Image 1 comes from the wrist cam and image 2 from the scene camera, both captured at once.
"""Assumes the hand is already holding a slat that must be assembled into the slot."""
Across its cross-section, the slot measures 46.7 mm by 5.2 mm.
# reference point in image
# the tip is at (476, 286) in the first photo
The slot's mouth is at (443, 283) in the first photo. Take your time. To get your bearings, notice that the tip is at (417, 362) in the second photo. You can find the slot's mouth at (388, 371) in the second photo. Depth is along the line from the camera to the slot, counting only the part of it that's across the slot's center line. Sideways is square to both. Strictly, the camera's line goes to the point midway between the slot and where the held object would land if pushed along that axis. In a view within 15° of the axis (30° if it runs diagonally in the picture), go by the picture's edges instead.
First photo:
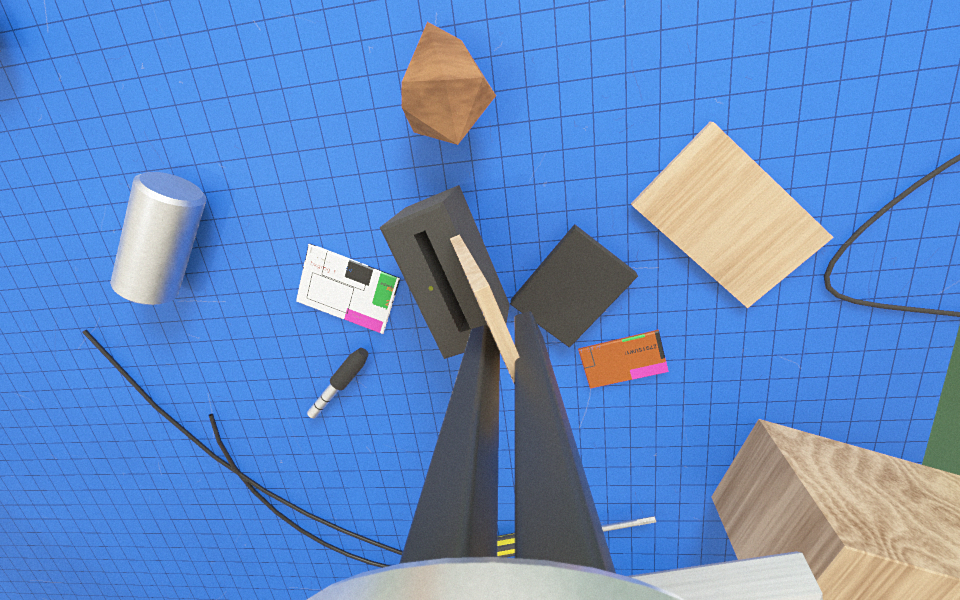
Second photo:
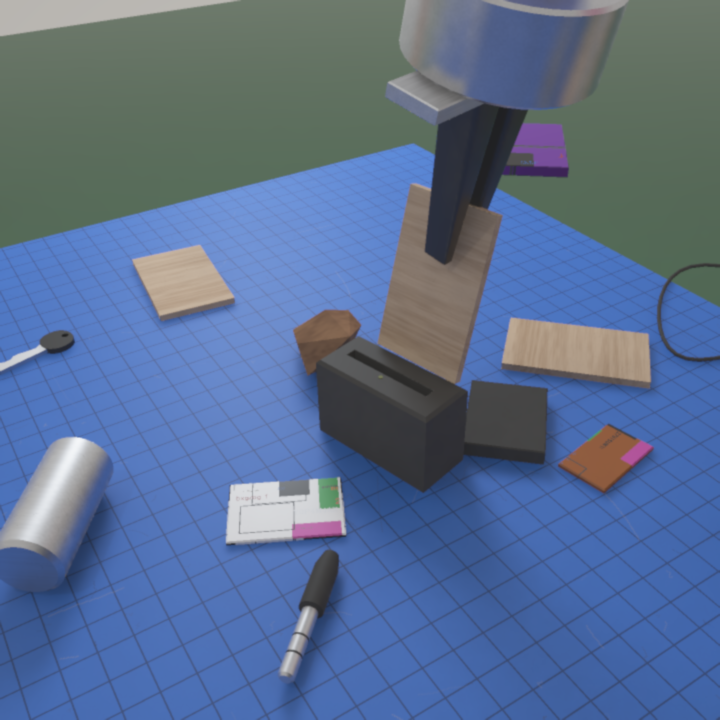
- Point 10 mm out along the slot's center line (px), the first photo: (438, 292)
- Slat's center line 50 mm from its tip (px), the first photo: (497, 329)
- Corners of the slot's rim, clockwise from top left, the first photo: (413, 235), (425, 230), (470, 329), (459, 332)
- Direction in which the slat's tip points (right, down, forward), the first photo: [-0.14, -0.29, 0.95]
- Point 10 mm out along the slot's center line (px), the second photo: (389, 353)
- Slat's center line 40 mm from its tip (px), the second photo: (436, 279)
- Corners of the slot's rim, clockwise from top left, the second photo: (347, 354), (354, 349), (433, 390), (425, 395)
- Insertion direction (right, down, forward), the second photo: [0.02, 0.81, 0.58]
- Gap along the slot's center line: 0.9 mm
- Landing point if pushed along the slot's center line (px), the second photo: (417, 364)
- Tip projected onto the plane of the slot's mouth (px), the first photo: (476, 285)

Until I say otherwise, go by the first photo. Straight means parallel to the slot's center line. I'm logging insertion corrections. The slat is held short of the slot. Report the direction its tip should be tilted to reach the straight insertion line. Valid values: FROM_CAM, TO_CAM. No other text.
TO_CAM

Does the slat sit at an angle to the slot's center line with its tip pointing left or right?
Left

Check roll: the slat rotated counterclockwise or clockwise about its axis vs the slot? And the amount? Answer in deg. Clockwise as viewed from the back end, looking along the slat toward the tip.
0°

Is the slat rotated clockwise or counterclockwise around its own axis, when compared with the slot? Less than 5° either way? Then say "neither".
neither

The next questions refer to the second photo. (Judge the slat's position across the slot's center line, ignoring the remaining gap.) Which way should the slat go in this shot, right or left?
It should go left.
